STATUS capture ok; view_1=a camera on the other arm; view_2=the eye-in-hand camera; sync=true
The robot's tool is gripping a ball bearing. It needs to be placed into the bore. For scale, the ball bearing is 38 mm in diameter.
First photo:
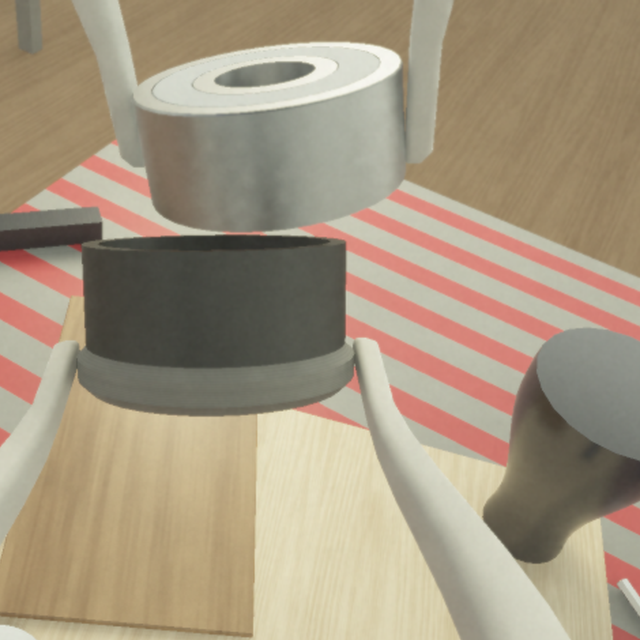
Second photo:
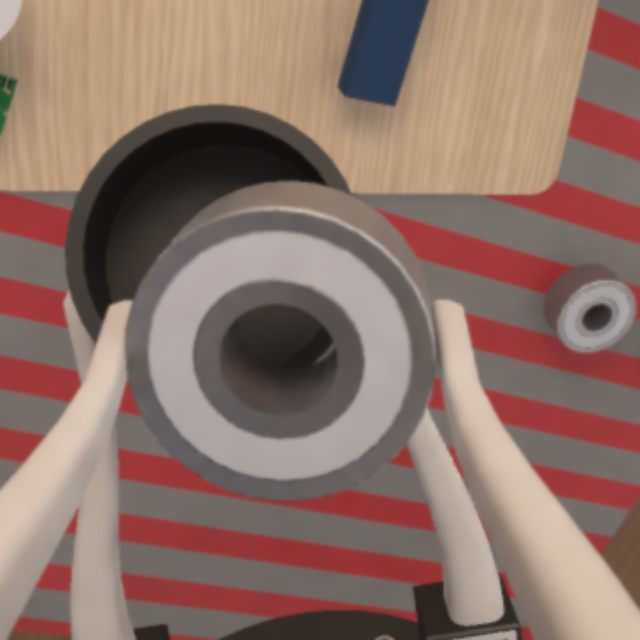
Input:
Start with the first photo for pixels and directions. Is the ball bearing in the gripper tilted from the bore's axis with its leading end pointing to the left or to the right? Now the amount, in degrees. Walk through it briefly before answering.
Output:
Leading end at (276, 180)
10 mm back along its center line: (269, 114)
If it were straight, that would be at (276, 111)
The difference has a component of 8.2 px to the left
At about 6.85 px/mm, that's 8.2 / 6.85 = 1.2 mm
Its rear end leans asin(1.2 / 10) = 7° that way, so its leading end points to the right
=> 7 degrees right

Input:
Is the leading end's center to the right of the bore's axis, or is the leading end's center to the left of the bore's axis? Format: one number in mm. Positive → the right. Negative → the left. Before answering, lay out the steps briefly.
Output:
Leading end at (276, 180), bore at (214, 241)
Gap along the axis ≈ 9.9 mm
Pushed straight in, it lands at (276, 246)
Its miss has a component of 61.9 px to the right
Scale that way ≈ 6.26 px/mm
Offset = 61.9 / 6.26 = 9.9 mm
=> 9.9

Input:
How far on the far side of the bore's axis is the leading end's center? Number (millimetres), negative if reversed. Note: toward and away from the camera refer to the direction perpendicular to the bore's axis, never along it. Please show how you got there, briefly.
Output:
Leading end at (276, 180), bore at (214, 241)
Gap along the axis ≈ 9.9 mm
Pushed straight in, it lands at (276, 246)
Its miss has a component of 5.0 px nearer to the camera
Scale that way ≈ 0.41 px/mm
Offset = 5.0 / 0.41 = 12.2 mm
=> -12.2

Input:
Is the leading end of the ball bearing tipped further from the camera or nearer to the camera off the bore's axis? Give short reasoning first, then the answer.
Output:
If it were straight, the ball bearing would be seen about 91° from end-on
It's seen about 70° from end-on
Its rear end leans 91 - 70 = 21° nearer to the camera, so its leading end points further from the camera
=> Further

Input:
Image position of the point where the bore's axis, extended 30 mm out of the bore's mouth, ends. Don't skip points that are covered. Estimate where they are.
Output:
(211, 54)

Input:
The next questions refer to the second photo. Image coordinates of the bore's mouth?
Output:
(214, 250)

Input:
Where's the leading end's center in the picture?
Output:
(290, 318)

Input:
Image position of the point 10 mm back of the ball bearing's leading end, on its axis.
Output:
(283, 344)

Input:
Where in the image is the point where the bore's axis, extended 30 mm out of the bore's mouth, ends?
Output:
(186, 223)

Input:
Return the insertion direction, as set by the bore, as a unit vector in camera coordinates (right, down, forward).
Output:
[0.01, 0.09, 1.00]

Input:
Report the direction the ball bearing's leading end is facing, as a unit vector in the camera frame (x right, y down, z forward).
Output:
[0.08, -0.27, 0.96]

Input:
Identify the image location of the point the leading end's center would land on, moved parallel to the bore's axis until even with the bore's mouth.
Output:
(293, 321)
